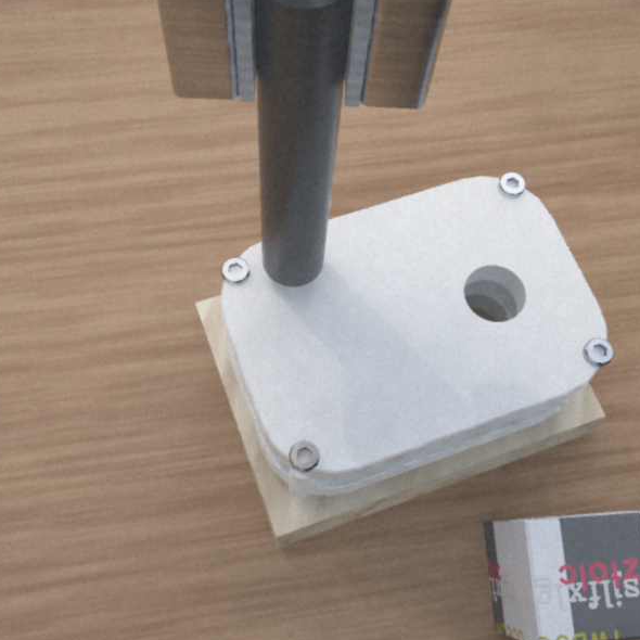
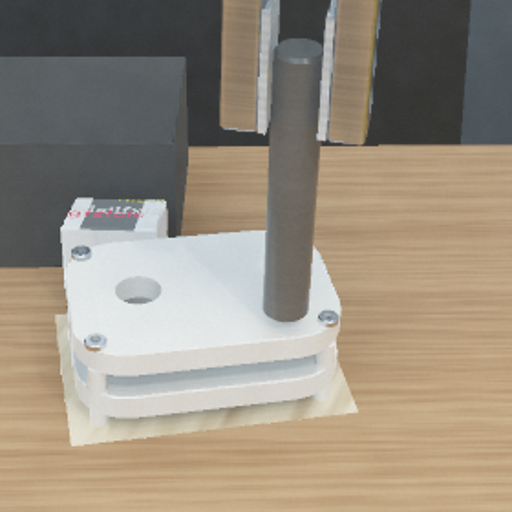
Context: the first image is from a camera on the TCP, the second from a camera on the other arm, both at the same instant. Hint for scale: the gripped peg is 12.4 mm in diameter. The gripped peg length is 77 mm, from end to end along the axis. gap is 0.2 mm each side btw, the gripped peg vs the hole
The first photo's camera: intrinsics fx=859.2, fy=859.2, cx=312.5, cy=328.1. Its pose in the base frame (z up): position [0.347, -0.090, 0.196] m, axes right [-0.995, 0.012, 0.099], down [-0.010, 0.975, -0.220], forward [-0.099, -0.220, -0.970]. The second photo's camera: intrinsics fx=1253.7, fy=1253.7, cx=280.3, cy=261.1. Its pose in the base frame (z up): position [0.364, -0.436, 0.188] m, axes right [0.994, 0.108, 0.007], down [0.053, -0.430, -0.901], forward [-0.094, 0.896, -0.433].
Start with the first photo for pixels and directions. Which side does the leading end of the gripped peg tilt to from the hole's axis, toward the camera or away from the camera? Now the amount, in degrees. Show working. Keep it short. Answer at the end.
Leading end at (292, 260)
50 mm back along its center line: (299, 104)
If it were straight, that would be at (299, 108)
The difference has a component of 3.7 px away from the camera
At about 5.71 px/mm, that's 3.7 / 5.71 = 0.6 mm
Its tail end leans asin(0.6 / 50) = 1° that way, so its leading end points toward the camera
So: Toward, 1°
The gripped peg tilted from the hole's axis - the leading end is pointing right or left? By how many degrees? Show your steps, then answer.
Leading end at (292, 260)
50 mm back along its center line: (299, 104)
If it were straight, that would be at (299, 108)
The difference has a component of 1.1 px left
At about 6.73 px/mm, that's 1.1 / 6.73 = 0.2 mm
Its tail end leans asin(0.2 / 50) = 0° that way
So: 0°
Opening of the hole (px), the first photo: (495, 293)
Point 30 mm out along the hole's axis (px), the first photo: (536, 220)
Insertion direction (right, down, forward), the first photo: [-0.04, 0.38, 0.93]
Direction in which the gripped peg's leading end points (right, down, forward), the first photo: [-0.04, 0.39, 0.92]
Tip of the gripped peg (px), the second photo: (285, 310)
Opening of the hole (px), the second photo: (138, 290)
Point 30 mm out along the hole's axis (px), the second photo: (135, 197)
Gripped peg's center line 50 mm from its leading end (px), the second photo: (294, 148)
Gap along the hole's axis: 3.0 mm
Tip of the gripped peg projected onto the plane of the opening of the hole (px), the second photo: (285, 319)
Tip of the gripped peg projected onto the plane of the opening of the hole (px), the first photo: (292, 267)
